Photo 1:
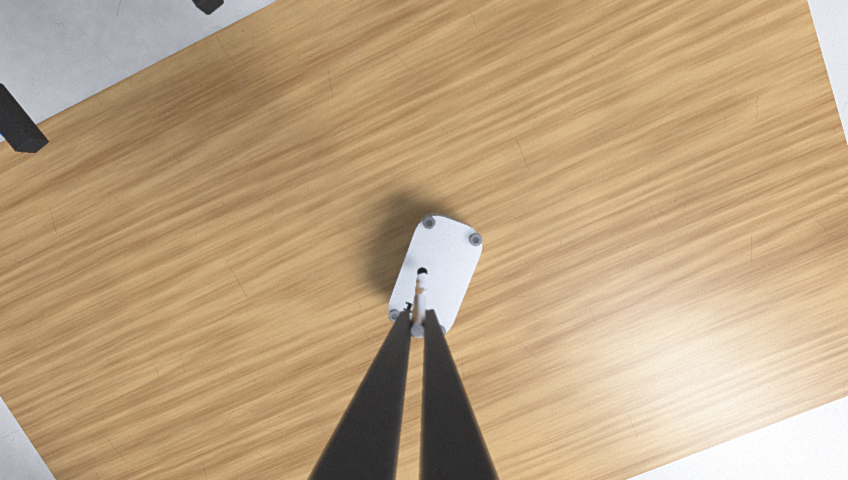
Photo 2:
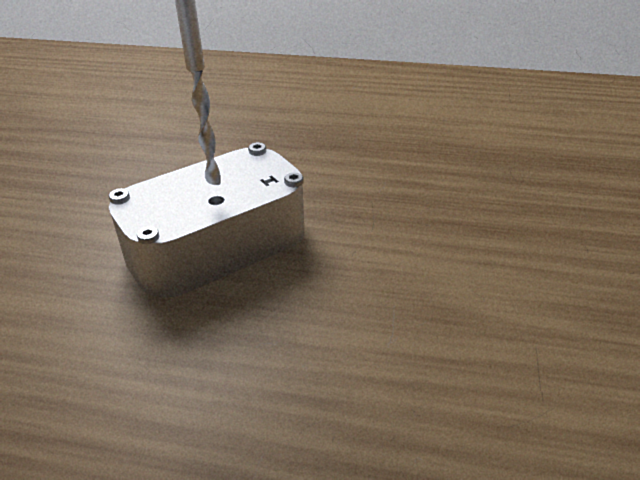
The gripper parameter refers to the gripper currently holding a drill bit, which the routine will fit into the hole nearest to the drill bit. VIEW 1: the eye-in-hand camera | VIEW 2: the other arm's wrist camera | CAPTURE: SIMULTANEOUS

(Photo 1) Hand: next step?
It's lined up and straight, so push it straight in.
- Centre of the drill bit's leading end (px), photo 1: [421, 275]
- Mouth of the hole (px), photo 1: [422, 272]
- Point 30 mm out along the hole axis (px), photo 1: [420, 288]
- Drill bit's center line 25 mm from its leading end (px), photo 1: [420, 289]
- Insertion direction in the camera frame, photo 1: [0.01, -0.15, 0.99]
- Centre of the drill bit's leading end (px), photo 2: [213, 182]
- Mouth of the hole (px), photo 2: [216, 200]
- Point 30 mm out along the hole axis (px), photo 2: [204, 121]
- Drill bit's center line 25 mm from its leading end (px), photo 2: [203, 114]
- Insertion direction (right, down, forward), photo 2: [0.02, 0.78, 0.63]
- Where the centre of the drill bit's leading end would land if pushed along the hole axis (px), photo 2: [216, 200]
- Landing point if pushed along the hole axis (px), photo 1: [422, 272]
